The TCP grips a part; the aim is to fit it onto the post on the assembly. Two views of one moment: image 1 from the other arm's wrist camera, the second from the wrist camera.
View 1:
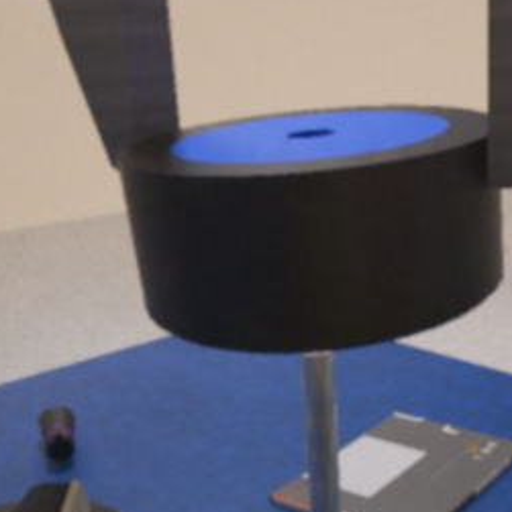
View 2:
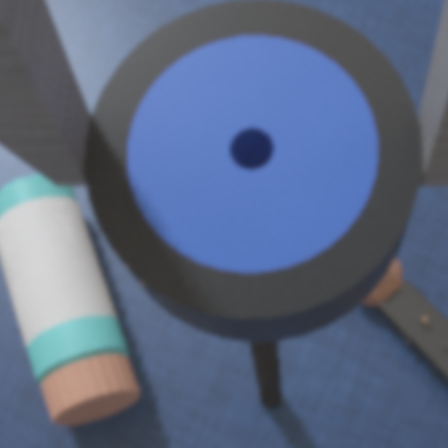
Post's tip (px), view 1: [316, 350]
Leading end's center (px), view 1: [326, 282]
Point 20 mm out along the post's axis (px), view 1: [309, 208]
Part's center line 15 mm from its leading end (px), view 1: [314, 171]
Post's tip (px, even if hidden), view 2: [245, 209]
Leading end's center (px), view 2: [259, 194]
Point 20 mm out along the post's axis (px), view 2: [238, 157]
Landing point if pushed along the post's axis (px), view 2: [262, 219]
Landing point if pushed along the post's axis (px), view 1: [330, 356]
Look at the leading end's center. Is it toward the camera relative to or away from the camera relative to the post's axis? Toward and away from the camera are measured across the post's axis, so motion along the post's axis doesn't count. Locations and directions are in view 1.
Toward
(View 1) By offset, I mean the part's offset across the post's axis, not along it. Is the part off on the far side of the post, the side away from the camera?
No
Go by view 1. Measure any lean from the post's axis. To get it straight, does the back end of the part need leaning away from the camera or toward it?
Away from the camera
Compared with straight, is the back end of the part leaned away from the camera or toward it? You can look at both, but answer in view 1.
Toward the camera
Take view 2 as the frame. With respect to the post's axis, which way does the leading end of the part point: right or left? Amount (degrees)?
Right, 2 deg
